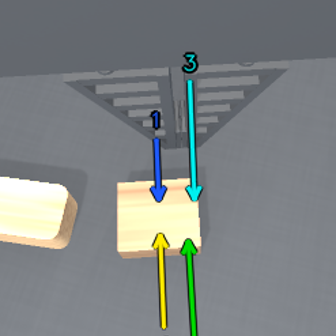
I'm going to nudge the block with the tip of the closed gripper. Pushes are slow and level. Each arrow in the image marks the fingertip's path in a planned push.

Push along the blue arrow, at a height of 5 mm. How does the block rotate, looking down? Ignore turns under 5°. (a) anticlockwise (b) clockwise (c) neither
c
